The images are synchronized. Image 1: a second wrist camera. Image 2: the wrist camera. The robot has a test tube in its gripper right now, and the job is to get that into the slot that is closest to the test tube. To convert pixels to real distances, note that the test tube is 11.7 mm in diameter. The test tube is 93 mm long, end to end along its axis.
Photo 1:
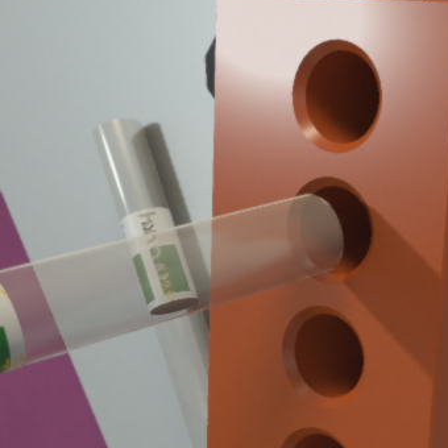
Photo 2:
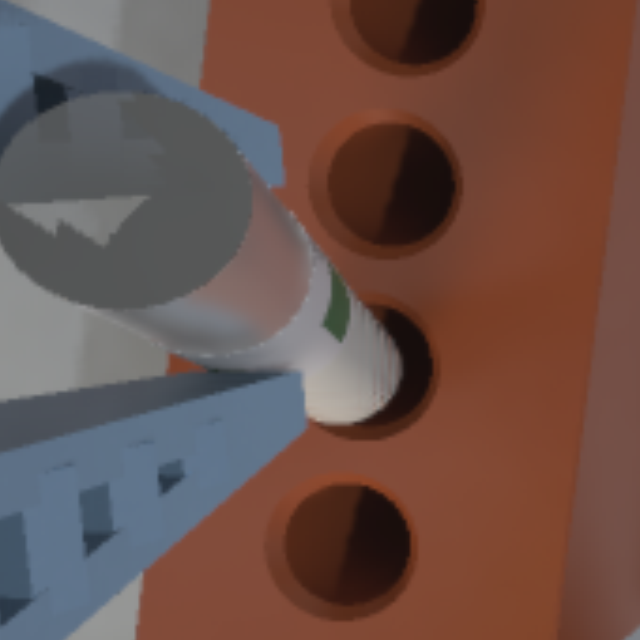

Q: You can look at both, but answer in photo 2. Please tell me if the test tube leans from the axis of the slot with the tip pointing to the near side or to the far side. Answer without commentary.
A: Far side
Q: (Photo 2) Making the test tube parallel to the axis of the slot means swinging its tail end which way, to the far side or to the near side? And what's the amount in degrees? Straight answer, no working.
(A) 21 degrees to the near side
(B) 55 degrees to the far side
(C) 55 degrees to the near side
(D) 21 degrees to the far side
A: D
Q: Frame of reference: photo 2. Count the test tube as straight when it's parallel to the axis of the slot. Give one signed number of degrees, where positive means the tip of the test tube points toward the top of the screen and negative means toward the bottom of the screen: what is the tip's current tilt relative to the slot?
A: -7
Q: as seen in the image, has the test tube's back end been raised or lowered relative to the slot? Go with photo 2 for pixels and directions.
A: it's been raised.
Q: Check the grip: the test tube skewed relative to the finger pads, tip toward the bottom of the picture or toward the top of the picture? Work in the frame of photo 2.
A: Down
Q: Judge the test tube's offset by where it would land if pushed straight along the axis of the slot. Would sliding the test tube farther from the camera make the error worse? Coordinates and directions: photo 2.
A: Yes
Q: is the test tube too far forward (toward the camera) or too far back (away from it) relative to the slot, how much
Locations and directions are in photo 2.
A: too far back, 1.0 mm
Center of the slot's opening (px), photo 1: (329, 231)
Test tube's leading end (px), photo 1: (322, 231)
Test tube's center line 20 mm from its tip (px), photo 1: (201, 265)
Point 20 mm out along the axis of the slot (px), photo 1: (238, 239)
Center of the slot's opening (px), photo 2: (363, 366)
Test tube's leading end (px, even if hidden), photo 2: (340, 369)
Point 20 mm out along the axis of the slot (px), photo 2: (263, 384)
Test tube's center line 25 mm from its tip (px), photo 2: (307, 343)
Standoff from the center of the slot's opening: 3.0 mm
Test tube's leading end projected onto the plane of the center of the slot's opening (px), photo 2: (354, 367)
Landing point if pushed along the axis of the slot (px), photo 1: (334, 230)
